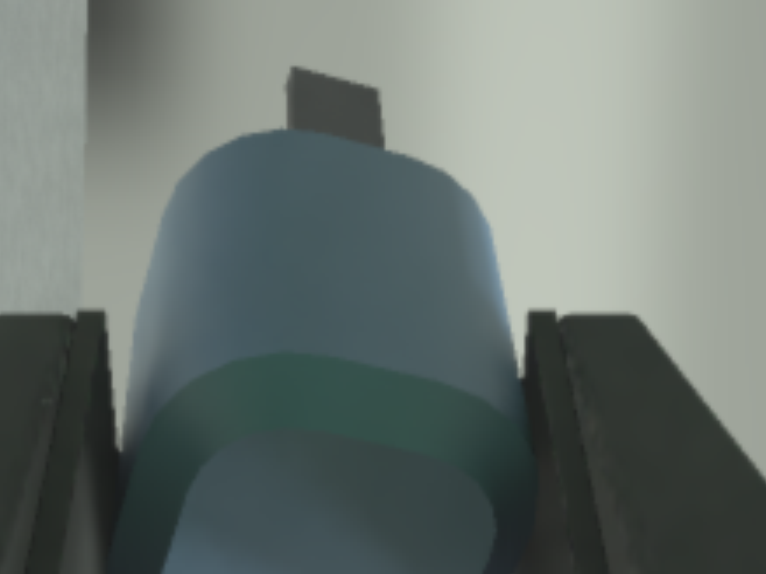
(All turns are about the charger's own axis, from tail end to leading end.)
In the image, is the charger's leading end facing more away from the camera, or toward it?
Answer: away
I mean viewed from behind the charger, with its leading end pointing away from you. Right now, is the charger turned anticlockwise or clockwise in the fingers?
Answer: clockwise
